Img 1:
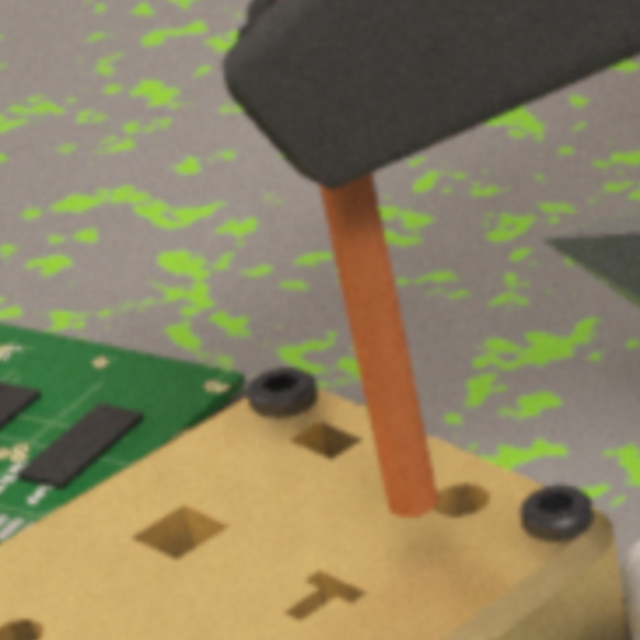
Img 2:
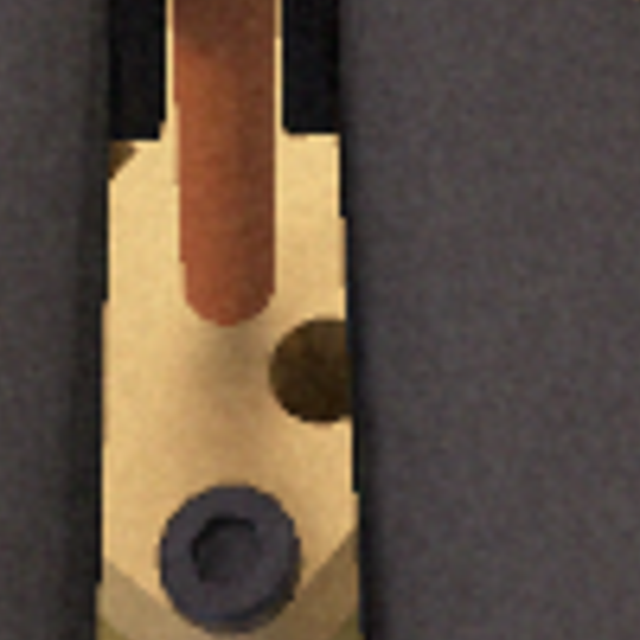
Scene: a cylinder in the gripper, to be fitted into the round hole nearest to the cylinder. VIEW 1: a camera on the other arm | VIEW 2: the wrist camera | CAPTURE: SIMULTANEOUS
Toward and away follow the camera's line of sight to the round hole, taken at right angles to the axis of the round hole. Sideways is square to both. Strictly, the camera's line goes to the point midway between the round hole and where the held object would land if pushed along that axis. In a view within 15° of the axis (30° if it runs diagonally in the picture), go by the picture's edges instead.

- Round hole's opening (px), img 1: x=460, y=500
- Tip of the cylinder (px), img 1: x=414, y=507
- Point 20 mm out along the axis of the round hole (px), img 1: x=430, y=325
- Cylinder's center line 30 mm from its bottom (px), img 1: x=352, y=211
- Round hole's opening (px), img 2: x=324, y=370
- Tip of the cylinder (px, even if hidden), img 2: x=229, y=284
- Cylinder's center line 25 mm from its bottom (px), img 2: x=224, y=47
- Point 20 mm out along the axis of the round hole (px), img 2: x=269, y=210
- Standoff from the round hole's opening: 2.7 mm
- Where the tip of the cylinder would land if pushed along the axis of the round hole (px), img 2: x=236, y=304
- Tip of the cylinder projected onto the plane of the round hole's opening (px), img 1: x=418, y=530

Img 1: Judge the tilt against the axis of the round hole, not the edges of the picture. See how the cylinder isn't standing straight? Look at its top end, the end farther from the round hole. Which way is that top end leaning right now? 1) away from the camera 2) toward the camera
1

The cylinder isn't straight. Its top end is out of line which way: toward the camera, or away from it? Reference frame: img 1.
away

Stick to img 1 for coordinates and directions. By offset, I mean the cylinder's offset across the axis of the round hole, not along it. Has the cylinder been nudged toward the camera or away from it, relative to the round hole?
Toward it

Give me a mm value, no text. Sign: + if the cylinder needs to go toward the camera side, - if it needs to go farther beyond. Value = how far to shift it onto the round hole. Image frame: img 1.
-3.7
